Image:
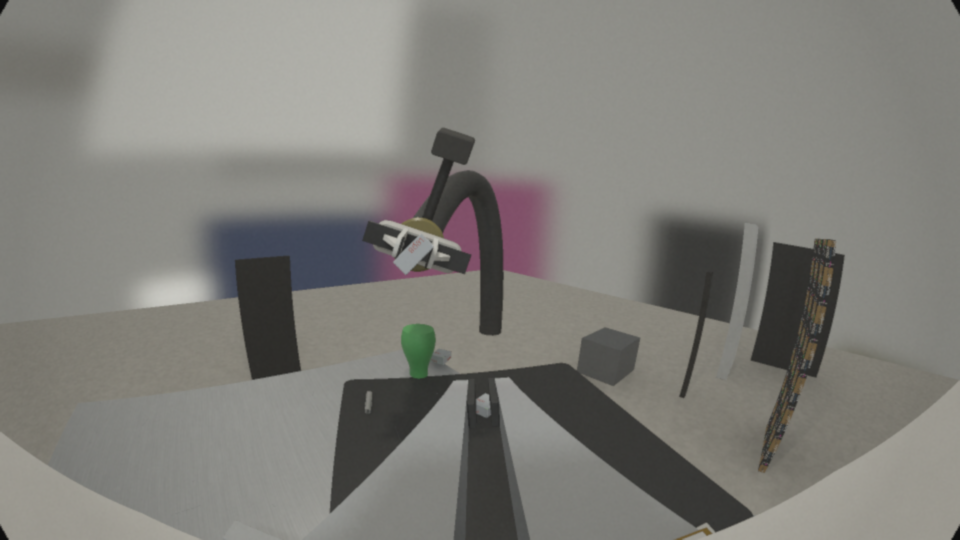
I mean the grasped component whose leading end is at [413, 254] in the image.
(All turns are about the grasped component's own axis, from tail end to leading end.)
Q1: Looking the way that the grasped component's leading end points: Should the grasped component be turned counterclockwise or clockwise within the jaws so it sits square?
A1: clockwise
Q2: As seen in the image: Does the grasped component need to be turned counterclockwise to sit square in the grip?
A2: yes
